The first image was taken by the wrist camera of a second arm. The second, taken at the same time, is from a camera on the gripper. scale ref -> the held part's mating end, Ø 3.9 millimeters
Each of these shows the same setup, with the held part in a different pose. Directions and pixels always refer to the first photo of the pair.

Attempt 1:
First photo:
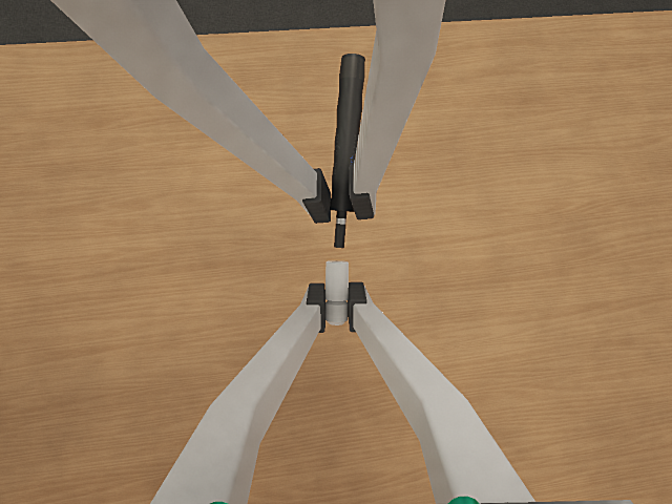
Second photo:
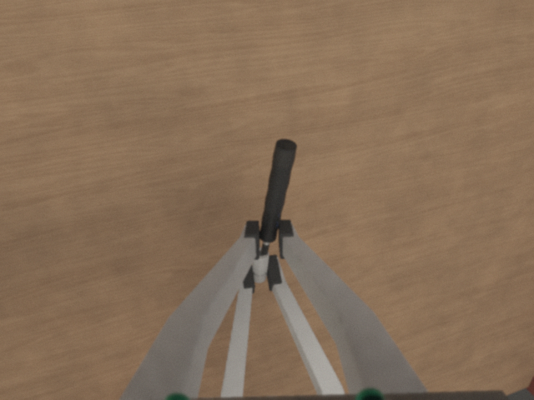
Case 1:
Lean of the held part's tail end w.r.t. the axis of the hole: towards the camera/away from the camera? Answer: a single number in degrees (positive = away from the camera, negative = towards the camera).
-1
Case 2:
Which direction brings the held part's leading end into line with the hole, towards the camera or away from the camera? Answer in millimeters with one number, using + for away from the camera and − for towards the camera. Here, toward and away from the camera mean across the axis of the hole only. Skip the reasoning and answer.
+4.3
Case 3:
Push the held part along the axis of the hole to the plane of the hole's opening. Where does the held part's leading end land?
(338, 262)
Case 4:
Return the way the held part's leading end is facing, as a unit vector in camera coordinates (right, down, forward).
[-0.07, 0.99, 0.08]

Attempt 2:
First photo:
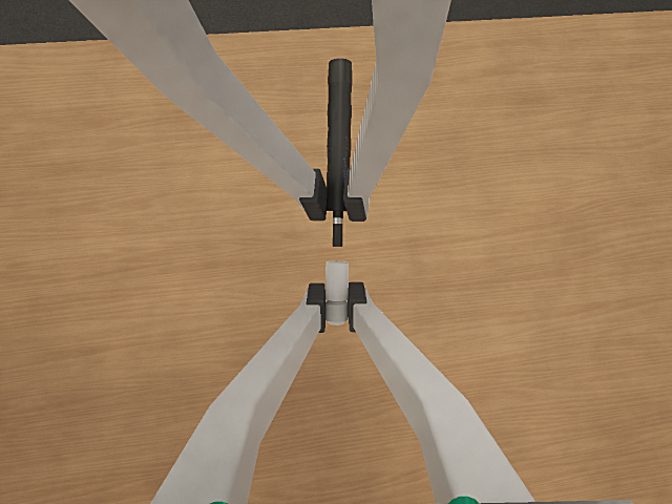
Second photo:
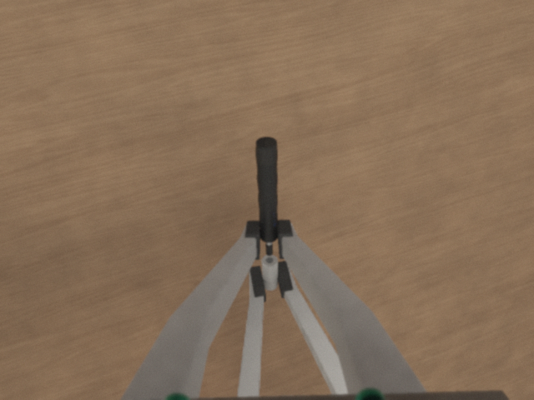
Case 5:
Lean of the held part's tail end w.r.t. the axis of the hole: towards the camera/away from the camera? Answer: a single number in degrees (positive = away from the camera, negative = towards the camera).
0
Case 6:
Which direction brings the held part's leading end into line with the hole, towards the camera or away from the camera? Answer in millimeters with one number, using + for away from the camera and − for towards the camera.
0.0
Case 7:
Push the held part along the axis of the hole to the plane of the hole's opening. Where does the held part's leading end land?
(337, 261)
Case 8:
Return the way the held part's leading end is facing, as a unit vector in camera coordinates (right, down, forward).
[-0.01, 1.00, 0.07]

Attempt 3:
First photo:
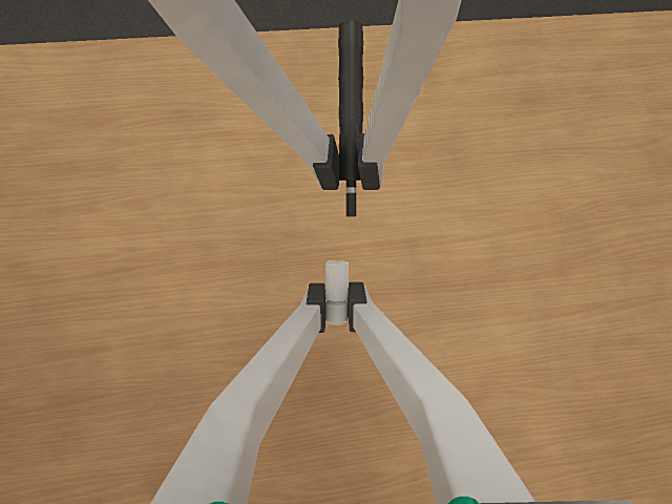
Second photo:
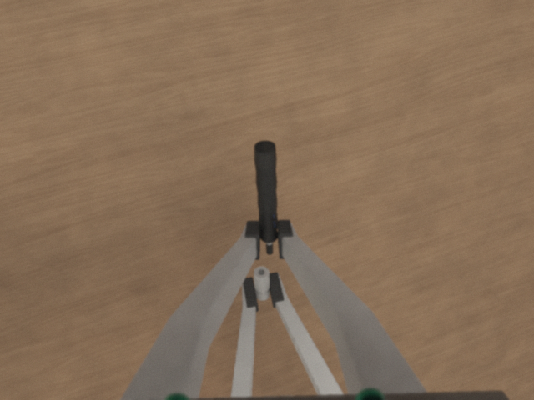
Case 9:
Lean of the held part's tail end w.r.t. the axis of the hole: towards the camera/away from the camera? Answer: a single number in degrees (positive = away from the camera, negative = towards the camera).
-3
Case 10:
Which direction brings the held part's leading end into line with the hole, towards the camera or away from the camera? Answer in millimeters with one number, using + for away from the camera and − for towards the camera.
+0.7
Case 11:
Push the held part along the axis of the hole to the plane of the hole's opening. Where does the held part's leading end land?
(350, 262)
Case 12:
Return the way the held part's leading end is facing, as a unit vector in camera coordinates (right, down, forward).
[0.01, 0.99, 0.12]
